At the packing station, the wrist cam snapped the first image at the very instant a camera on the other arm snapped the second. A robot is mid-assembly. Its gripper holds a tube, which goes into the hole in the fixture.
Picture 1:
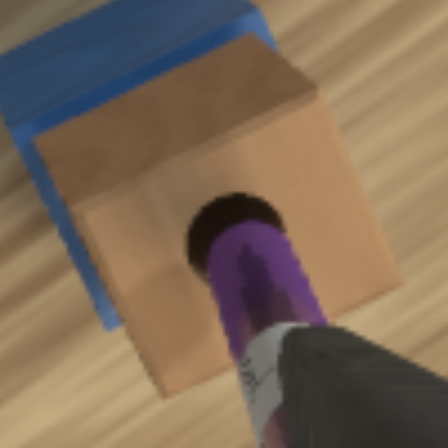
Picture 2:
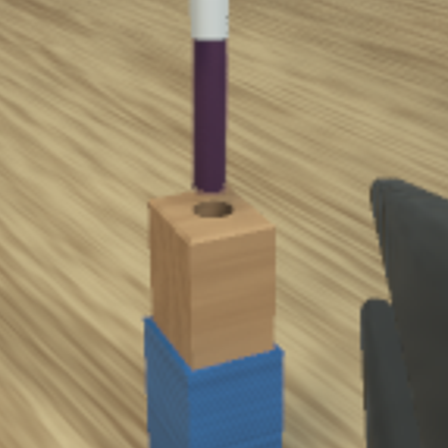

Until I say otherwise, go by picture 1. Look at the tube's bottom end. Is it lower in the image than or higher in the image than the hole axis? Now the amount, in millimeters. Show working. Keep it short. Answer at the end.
Leading end at (250, 264), hole at (236, 243)
Gap along the axis ≈ 5.6 mm
Pushed straight in, it lands at (240, 251)
Its miss has a component of 8.2 px down in the image
Scale that way ≈ 8.99 px/mm
Offset = 8.2 / 8.99 = 0.9 mm
Final answer: lower, 0.9 mm
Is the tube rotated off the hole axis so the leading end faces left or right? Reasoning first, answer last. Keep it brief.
Leading end at (250, 264)
20 mm back along its center line: (269, 313)
If it were straight, that would be at (290, 315)
The difference has a component of 20.4 px left
At about 10.05 px/mm, that's 20.4 / 10.05 = 2.0 mm
Its rear end leans asin(2.0 / 20) = 6° that way, so its leading end points right
Final answer: right
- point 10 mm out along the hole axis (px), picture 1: (254, 266)
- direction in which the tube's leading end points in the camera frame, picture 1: [0.01, -0.29, 0.96]
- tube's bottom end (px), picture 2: (209, 191)
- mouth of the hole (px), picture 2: (213, 209)
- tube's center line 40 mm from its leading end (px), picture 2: (209, 39)
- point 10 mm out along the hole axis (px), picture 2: (212, 174)
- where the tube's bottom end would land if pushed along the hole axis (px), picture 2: (209, 210)
